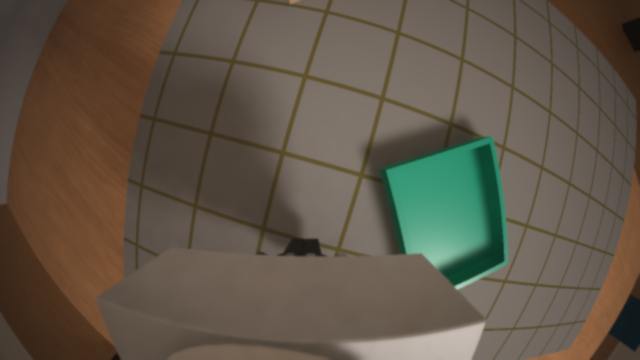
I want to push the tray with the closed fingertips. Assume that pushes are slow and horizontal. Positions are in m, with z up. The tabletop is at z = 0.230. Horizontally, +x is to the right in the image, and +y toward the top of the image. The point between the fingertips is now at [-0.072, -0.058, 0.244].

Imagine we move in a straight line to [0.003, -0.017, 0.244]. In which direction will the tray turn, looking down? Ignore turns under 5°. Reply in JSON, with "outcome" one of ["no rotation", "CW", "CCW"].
{"outcome": "CW"}

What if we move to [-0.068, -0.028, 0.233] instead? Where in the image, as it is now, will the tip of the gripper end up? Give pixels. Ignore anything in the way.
[312, 205]
